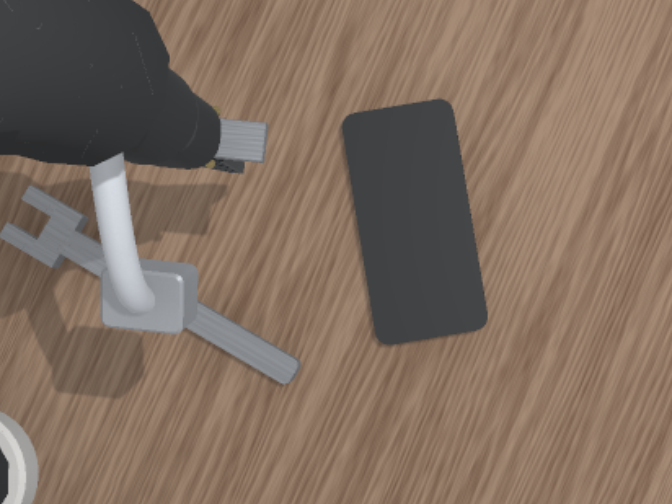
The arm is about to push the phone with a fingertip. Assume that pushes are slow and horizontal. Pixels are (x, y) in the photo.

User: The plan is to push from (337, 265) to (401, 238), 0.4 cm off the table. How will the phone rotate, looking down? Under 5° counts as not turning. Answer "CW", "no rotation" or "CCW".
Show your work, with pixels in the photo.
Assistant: In the photo, it goes mostly right.
The center of mass is at (415, 221).
The push's line passes below the center of mass.
Pushing right, below the center of mass, turns it counterclockwise.
Answer: CCW
